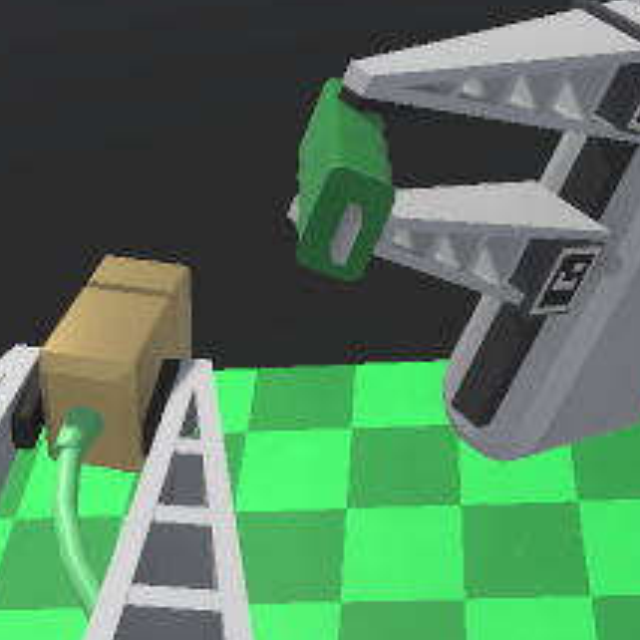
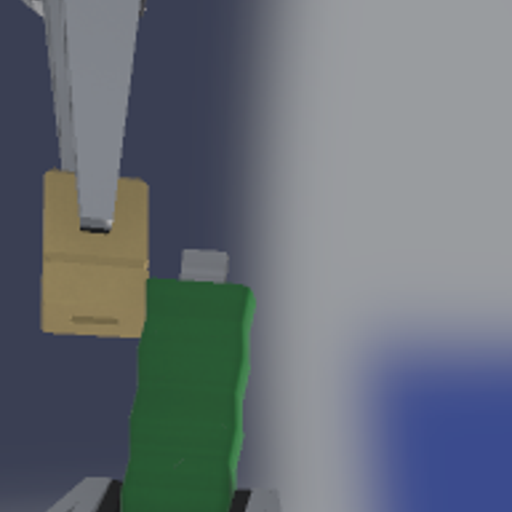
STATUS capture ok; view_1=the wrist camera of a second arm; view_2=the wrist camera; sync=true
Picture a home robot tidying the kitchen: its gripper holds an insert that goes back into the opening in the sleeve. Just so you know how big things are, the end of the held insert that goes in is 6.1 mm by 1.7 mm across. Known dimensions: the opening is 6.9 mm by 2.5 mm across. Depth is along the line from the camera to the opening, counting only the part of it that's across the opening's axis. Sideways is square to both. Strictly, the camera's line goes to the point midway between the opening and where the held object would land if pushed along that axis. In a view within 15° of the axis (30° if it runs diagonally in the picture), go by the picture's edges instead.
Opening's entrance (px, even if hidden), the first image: (149, 311)
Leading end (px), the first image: (346, 243)
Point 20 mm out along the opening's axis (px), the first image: (191, 239)
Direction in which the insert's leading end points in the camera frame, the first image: [0.04, 0.45, -0.89]
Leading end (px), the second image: (206, 252)
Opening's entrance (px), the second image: (94, 321)
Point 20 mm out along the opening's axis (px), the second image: (94, 441)
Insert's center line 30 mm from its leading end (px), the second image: (183, 465)
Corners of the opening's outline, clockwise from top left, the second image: (71, 315), (118, 319), (116, 326), (70, 323)
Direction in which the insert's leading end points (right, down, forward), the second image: [0.07, -0.98, 0.18]
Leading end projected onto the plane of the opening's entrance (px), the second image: (206, 248)
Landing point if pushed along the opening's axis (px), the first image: (346, 245)

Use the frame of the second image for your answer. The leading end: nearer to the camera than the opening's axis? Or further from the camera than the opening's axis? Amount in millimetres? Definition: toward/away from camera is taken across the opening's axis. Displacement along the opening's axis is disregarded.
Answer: Nearer, 24 mm

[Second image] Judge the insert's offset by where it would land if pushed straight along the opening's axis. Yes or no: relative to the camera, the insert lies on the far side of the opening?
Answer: No

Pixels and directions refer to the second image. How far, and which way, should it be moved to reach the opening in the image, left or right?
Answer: 16 mm left

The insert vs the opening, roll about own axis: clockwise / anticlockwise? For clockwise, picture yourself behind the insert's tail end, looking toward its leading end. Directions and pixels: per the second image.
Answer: Anticlockwise

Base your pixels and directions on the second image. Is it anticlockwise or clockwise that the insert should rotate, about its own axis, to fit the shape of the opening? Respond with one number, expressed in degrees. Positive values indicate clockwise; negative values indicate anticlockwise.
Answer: 19

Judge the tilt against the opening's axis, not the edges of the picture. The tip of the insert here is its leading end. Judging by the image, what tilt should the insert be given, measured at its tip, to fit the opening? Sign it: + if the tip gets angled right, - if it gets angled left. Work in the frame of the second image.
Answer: -7°

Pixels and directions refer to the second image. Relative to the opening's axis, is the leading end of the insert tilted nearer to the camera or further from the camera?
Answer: Nearer

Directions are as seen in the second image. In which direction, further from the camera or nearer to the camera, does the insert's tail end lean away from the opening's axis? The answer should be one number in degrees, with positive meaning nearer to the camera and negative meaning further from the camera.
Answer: -10
